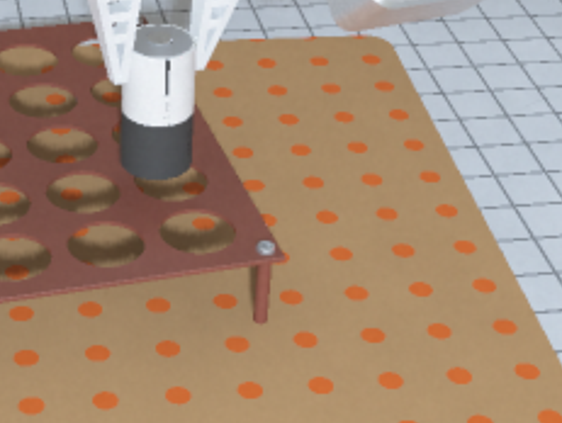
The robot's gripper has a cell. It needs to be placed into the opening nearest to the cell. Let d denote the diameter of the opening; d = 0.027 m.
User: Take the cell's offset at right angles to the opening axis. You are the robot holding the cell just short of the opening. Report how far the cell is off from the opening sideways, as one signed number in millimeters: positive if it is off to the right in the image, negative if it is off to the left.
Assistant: -6 mm
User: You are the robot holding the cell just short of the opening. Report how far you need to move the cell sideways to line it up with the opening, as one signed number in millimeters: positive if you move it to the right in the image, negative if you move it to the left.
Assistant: +6 mm
